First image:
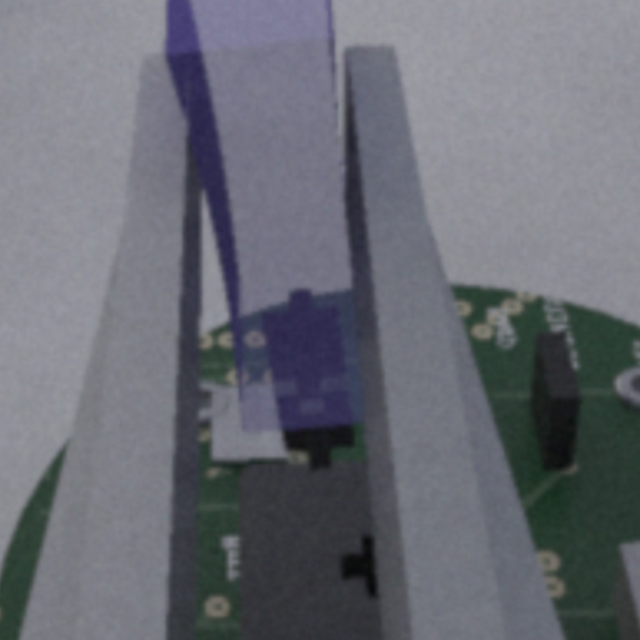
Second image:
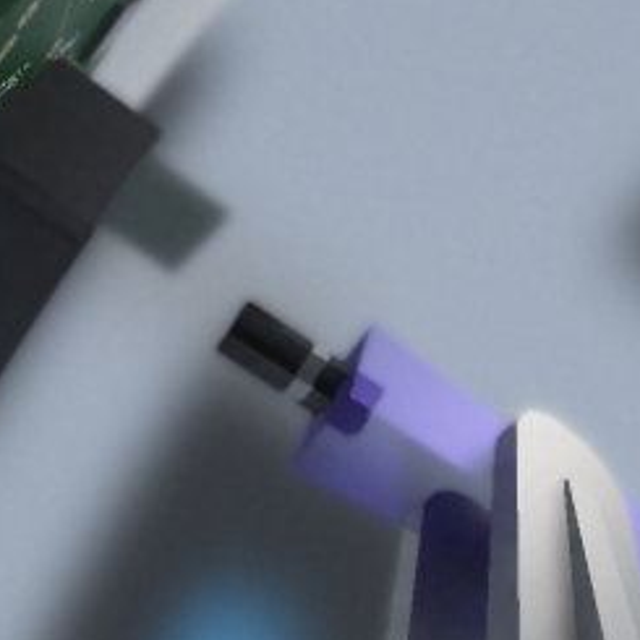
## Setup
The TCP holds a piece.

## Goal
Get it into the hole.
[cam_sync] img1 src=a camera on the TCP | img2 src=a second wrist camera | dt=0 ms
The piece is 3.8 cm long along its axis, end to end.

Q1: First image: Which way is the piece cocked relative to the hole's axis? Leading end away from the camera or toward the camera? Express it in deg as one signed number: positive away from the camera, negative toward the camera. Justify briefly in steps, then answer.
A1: Leading end at (319, 441)
30 mm back along its center line: (265, 92)
If it were straight, that would be at (314, 55)
The difference has a component of 33.2 px toward the camera
At about 10.76 px/mm, that's 33.2 / 10.76 = 3.1 mm
Its rear end leans asin(3.1 / 30) = 6° that way, so its leading end points away from the camera
So: 6
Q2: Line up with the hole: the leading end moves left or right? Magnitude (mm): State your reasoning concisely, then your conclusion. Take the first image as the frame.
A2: Leading end at (319, 441), hole at (380, 564)
Gap along the axis ≈ 12.0 mm
Pushed straight in, it lands at (321, 560)
Its miss has a component of 58.6 px left
Scale that way ≈ 14.48 px/mm
Offset = 58.6 / 14.48 = 4.0 mm
So: right, 4.0 mm
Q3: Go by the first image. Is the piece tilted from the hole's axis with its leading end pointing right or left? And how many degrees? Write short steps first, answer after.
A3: Leading end at (319, 441)
30 mm back along its center line: (265, 92)
If it were straight, that would be at (314, 55)
The difference has a component of 46.7 px left
At about 19.05 px/mm, that's 46.7 / 19.05 = 2.5 mm
Its rear end leans asin(2.5 / 30) = 5° that way, so its leading end points right
So: right, 5°
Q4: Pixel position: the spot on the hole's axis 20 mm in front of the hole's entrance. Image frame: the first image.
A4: (384, 356)
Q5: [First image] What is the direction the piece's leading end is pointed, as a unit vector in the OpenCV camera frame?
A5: [0.12, 0.75, 0.66]
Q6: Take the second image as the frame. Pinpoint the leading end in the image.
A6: (230, 324)
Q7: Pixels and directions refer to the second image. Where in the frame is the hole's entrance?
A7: (66, 273)
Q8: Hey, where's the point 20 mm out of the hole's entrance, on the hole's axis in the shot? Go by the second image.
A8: (283, 419)
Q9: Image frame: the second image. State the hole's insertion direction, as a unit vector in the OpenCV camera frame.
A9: [-0.73, -0.51, -0.46]
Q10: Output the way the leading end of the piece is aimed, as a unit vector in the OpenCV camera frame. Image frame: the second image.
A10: [-0.78, -0.52, -0.34]
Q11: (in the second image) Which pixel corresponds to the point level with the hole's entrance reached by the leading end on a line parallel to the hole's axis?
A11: (95, 231)
